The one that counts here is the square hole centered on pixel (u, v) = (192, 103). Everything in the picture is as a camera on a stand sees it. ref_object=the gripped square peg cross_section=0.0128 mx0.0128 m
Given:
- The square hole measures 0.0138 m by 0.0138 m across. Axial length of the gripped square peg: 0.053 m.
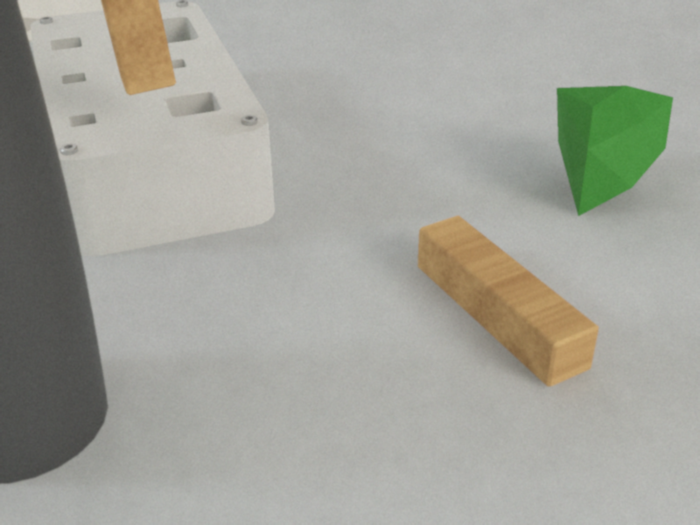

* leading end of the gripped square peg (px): (148, 82)
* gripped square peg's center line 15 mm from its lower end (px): (135, 26)
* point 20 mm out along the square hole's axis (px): (183, 34)
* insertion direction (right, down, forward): [0.01, 0.82, 0.58]
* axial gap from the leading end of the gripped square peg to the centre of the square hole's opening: 13 mm
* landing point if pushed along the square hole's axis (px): (155, 126)
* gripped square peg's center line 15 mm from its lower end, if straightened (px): (139, 25)
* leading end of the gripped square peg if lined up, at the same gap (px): (187, 60)

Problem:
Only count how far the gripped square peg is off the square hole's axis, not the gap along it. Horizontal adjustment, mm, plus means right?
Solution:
11 mm

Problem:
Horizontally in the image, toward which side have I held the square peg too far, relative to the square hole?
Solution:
The left.

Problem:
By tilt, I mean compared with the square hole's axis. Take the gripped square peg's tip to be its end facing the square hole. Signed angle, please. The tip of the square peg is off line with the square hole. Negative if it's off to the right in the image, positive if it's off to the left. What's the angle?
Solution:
-4°

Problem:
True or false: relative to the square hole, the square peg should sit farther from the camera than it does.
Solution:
True
